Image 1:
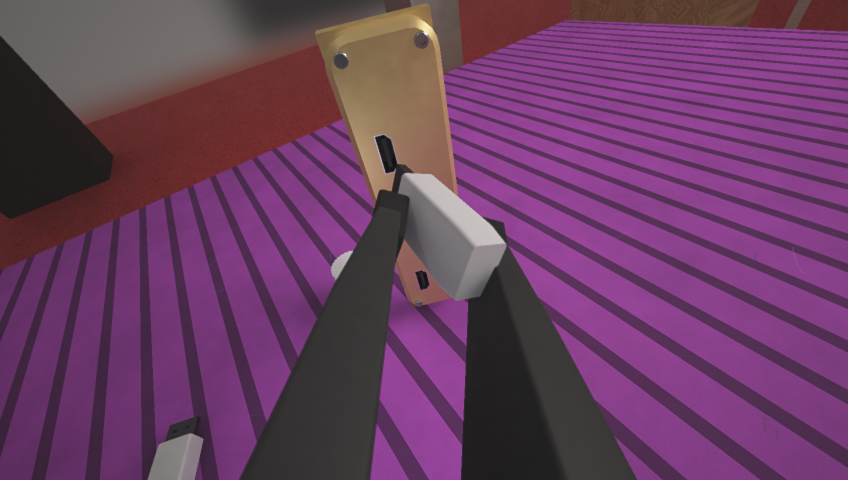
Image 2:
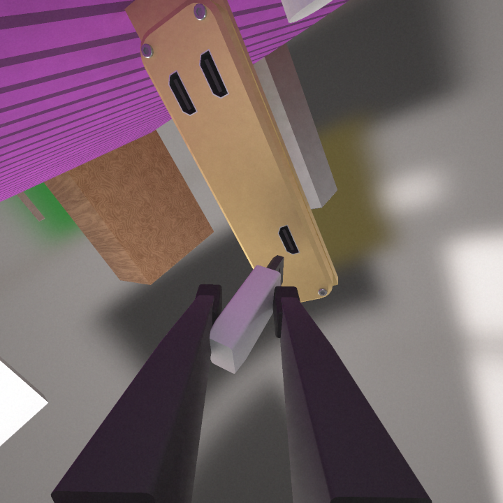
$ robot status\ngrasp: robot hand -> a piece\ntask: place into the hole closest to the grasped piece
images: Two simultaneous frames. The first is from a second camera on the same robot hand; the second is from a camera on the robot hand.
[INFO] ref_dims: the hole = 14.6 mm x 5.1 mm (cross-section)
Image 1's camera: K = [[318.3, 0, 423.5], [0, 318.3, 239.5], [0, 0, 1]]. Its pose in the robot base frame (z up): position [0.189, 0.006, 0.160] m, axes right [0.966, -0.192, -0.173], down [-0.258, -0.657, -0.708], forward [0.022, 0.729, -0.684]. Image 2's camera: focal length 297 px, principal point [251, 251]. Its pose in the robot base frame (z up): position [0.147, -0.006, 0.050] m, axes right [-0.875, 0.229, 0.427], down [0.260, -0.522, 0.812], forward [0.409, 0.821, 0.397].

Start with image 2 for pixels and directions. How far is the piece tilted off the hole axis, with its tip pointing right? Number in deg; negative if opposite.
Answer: 13
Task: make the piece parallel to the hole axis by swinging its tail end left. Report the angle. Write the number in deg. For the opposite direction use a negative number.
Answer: -13
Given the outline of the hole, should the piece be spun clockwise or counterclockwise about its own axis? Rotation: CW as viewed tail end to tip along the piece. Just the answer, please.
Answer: counterclockwise
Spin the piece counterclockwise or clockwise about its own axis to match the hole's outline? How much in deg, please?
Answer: counterclockwise, 27 degrees
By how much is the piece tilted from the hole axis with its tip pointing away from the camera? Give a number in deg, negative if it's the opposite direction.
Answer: -10
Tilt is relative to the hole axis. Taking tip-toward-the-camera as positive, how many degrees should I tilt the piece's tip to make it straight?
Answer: -10 degrees
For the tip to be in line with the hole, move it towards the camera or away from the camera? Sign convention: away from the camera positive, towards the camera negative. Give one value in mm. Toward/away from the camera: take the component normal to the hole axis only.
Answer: -1
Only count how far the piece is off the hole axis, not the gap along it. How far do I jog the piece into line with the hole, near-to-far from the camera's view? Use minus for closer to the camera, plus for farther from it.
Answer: -1 mm
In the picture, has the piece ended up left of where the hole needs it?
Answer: Yes
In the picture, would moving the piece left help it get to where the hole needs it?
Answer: No
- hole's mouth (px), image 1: [387, 154]
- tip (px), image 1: [398, 185]
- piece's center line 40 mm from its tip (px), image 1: [472, 264]
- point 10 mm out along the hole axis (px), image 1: [390, 168]
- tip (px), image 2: [278, 268]
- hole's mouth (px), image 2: [288, 240]
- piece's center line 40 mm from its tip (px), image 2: [225, 348]
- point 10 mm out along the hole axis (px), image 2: [285, 252]
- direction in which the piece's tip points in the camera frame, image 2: [0.46, -0.58, 0.67]
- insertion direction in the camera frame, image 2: [0.23, -0.52, 0.82]
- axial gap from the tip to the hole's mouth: 22 mm
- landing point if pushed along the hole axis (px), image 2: [285, 241]
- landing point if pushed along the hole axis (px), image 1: [390, 153]
